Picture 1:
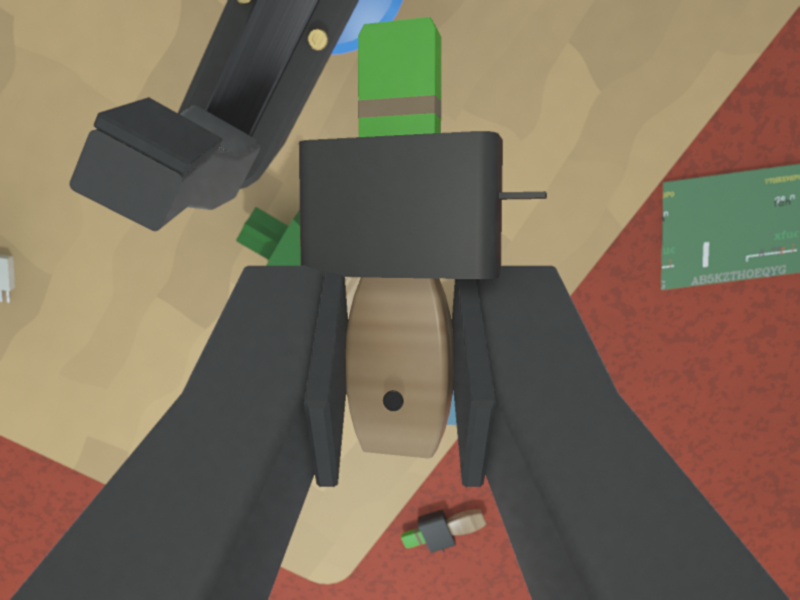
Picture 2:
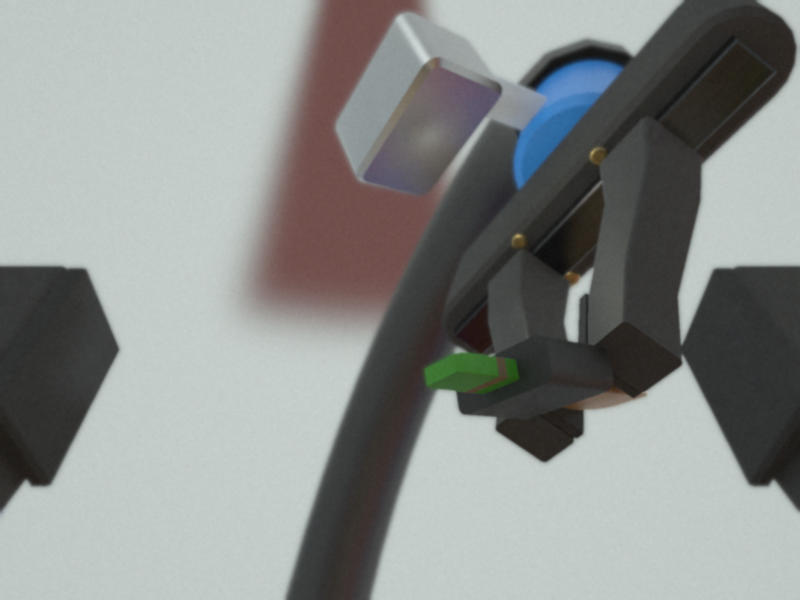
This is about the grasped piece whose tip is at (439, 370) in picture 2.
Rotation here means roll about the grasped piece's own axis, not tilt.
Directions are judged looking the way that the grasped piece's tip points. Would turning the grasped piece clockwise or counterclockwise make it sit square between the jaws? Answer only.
clockwise
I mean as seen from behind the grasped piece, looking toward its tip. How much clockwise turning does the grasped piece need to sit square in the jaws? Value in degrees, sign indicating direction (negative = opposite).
16.1
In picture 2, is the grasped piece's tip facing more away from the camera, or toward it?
toward
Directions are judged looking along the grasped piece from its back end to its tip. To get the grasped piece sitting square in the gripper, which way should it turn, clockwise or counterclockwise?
clockwise
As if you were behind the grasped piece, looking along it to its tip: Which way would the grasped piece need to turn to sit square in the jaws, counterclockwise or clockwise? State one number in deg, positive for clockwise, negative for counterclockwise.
16.1
